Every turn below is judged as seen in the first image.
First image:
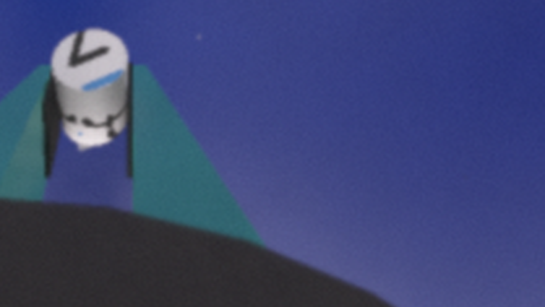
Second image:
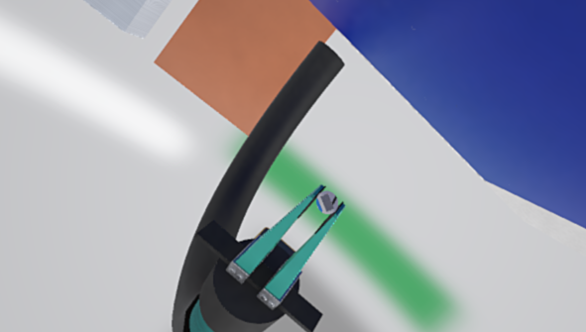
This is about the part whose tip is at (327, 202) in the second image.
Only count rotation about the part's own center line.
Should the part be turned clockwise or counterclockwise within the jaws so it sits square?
clockwise
